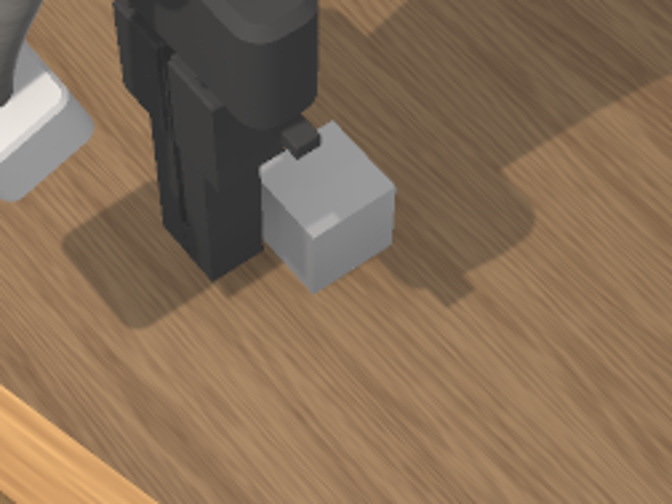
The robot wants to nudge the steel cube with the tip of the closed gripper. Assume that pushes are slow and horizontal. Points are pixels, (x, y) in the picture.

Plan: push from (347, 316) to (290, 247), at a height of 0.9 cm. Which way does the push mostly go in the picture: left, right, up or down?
up

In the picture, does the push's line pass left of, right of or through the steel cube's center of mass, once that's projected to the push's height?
Left of it

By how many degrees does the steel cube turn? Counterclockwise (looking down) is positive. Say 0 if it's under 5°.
-36
